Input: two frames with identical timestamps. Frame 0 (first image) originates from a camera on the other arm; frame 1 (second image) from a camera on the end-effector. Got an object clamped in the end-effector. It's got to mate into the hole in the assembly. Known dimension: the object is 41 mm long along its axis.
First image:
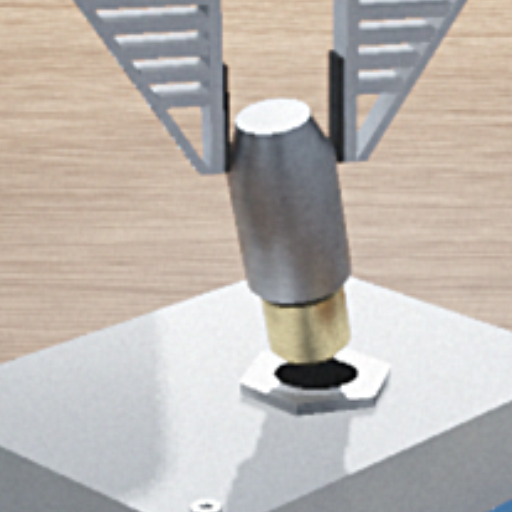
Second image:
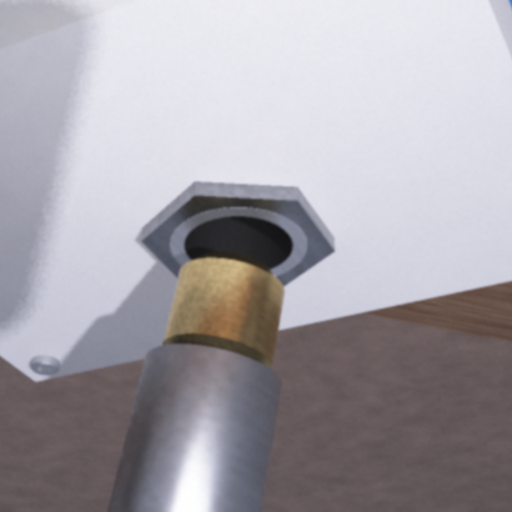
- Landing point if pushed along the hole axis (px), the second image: [234, 243]
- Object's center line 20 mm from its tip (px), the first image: [293, 241]
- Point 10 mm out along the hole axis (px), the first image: [316, 315]
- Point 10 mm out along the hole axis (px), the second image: [238, 314]
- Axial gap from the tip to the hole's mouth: 3.8 mm
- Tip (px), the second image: [234, 268]
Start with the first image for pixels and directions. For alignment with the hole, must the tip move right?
Yes
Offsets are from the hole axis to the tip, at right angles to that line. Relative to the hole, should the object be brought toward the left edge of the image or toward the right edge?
It should be brought toward the right edge.
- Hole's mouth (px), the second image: [238, 246]
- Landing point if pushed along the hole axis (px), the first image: [312, 372]
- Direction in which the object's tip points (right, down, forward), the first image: [0.08, 0.80, 0.59]
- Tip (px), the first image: [312, 350]
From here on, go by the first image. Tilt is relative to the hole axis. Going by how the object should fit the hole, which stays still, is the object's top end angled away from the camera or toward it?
The top end is angled 10 degrees toward the camera.
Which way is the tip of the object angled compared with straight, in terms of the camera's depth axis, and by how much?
Away from the camera, 10°
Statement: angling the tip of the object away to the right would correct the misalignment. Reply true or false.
false
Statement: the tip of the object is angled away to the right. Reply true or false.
true
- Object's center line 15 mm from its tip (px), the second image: [211, 380]
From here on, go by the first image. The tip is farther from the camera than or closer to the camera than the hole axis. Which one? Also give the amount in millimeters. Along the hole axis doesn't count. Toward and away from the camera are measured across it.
0.5 mm farther
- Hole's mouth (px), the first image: [316, 373]
